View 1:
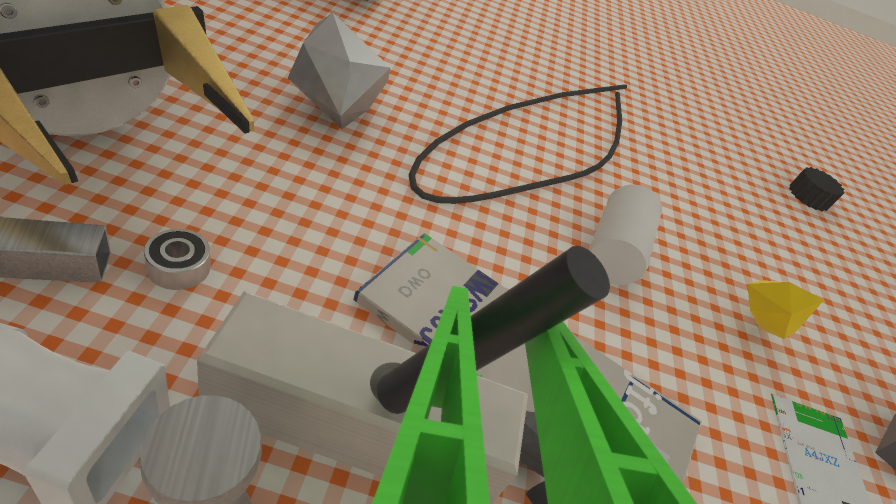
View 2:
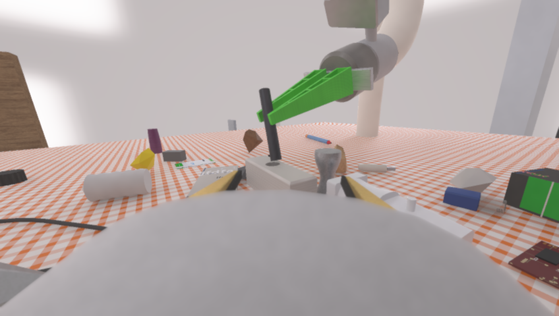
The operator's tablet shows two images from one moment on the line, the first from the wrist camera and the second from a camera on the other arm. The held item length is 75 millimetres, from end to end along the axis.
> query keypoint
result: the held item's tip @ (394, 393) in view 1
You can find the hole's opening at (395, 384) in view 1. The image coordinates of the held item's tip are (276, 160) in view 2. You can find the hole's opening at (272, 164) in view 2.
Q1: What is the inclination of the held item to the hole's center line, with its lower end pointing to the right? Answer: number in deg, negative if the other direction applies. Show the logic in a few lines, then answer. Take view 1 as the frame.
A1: Lower end at (394, 393)
50 mm back along its center line: (506, 322)
If it were straight, that would be at (441, 281)
The difference has a component of 76.6 px to the right
At about 4.42 px/mm, that's 76.6 / 4.42 = 17.3 mm
Its rear end leans asin(17.3 / 50) = 20° that way, so its lower end points to the left
=> -20
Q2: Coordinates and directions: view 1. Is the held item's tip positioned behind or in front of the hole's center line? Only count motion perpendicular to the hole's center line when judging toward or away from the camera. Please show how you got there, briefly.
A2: View 1: lower end at (394, 393), hole at (395, 384)
View 2: lower end at (276, 160), hole at (272, 164)
Let g be the gap along the axis, d the offset away from view 1's camera, and s the offset to the right in view 1
s ≈ 0.9 mm
In view 1 it looks -2.3 mm out along the axis: 0.54 g + 0.84 d = -2.3
In view 2 it looks 3.9 mm out along the axis: 0.96 g - 0.12 d + 0.25 s = 3.9
Solving: g = 3.2 mm, d = -4.8 mm
=> In front
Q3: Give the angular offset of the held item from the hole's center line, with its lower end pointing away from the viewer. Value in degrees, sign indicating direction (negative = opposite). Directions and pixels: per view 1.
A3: 1
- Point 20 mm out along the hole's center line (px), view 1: (410, 346)
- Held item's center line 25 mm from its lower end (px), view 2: (272, 136)
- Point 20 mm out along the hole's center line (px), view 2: (271, 144)
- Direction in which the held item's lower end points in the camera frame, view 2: [0.17, 0.98, -0.06]
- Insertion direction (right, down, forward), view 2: [0.03, 0.96, 0.27]
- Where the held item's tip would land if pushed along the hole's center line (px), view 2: (276, 163)
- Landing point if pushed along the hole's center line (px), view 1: (392, 398)
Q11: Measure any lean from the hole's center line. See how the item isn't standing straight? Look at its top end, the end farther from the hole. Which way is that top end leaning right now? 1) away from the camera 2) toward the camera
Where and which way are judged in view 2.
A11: 1
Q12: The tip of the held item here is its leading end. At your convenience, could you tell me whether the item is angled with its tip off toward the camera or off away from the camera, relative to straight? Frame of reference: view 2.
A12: Toward
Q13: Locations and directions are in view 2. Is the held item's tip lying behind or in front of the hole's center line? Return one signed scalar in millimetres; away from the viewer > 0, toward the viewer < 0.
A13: 2.8
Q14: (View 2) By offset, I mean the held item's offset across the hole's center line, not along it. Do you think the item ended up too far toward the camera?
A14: No
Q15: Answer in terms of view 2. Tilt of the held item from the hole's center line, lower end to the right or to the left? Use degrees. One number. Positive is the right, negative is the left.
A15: 7
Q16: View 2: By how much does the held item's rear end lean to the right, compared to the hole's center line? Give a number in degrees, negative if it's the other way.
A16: -7
